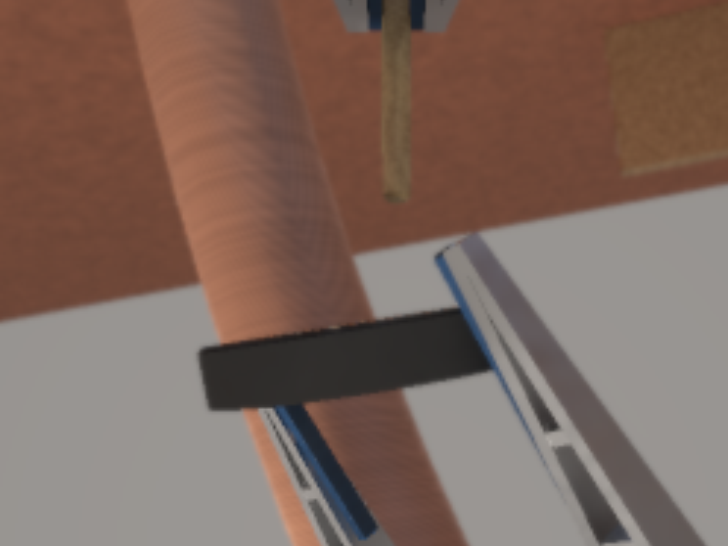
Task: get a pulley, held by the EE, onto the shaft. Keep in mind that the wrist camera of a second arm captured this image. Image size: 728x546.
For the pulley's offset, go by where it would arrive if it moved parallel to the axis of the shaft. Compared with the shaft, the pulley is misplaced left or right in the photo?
Left

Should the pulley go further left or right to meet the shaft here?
right

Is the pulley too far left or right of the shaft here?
left

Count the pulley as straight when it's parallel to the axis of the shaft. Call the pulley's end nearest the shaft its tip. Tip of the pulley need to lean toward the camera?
No

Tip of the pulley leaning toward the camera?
Yes

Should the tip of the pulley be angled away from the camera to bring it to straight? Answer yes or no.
yes

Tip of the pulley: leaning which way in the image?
Left

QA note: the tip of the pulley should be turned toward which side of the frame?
Right

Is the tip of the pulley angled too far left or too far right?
Too far left
